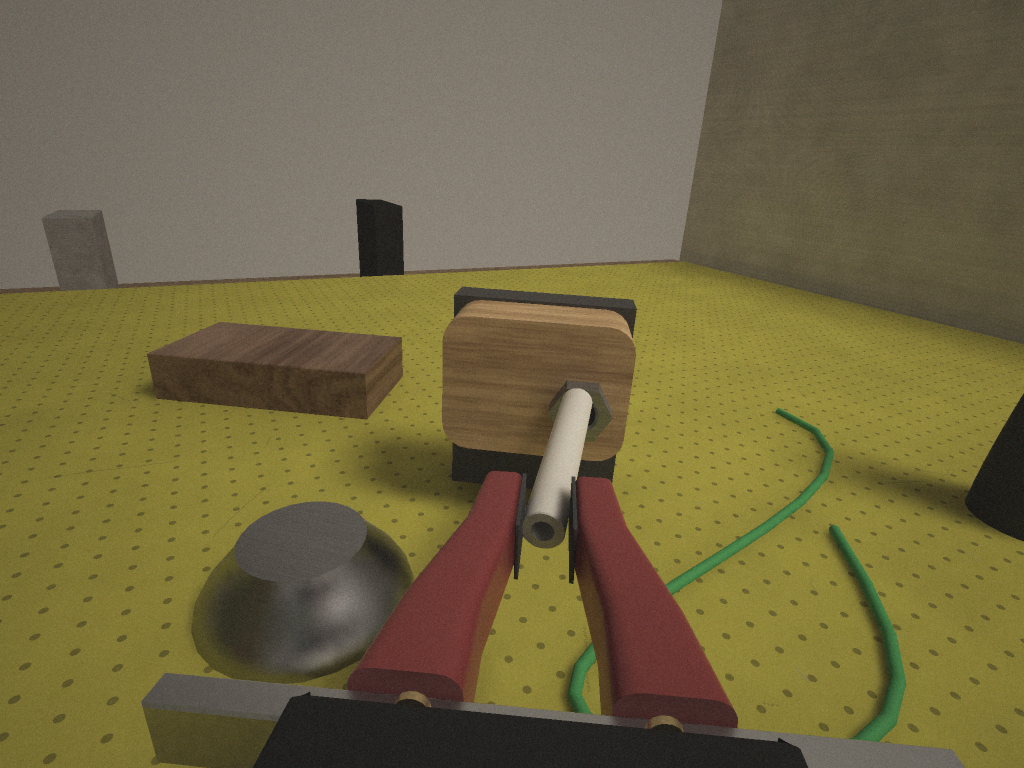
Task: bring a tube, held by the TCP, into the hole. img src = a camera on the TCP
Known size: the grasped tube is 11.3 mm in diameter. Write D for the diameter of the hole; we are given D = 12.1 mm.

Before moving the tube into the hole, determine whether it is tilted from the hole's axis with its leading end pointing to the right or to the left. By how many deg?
Right, 6°

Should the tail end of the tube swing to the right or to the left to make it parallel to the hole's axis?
Right

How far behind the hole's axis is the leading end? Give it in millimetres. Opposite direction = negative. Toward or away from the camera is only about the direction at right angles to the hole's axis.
-9.3

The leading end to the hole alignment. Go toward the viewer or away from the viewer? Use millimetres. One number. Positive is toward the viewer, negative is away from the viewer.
-9.3
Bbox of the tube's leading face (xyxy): [562, 388, 592, 415]
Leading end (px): [577, 402]
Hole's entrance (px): [580, 415]
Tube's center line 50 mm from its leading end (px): [557, 474]
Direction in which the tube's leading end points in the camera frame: [0.22, -0.39, 0.89]
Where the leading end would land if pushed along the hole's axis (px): [577, 394]

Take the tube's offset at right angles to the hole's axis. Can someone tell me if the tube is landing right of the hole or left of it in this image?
It's landing left of it.

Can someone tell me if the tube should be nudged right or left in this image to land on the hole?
It should be nudged right.

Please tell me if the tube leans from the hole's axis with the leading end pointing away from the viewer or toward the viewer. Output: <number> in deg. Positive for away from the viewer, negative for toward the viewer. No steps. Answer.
-1
